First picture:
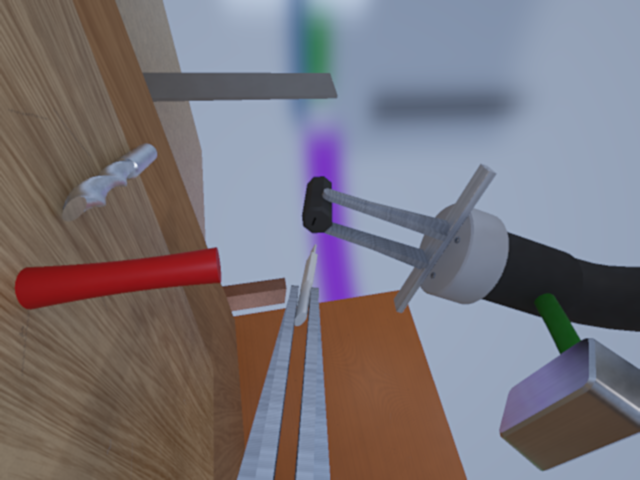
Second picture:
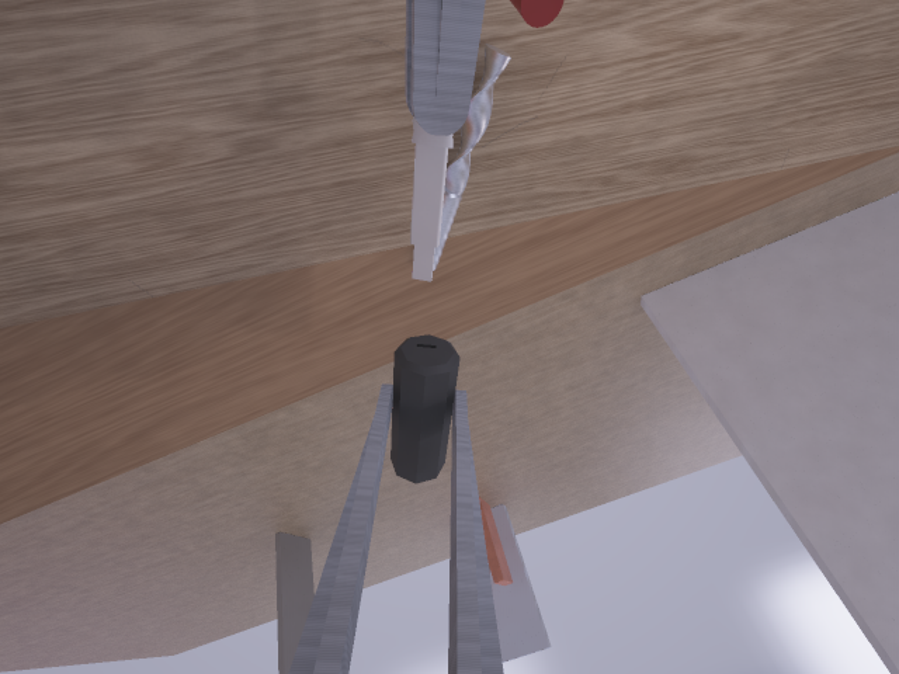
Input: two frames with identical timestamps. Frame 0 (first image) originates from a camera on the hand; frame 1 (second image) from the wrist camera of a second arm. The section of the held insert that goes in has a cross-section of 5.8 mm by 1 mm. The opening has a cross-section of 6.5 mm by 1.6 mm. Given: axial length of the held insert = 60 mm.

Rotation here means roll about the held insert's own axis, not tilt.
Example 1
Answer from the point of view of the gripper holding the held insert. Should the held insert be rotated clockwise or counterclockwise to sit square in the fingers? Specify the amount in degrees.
22.2 degrees counterclockwise
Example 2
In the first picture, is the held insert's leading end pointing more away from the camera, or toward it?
Away
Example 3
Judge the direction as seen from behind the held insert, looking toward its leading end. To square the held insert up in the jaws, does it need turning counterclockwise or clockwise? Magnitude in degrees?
22.2 degrees counterclockwise
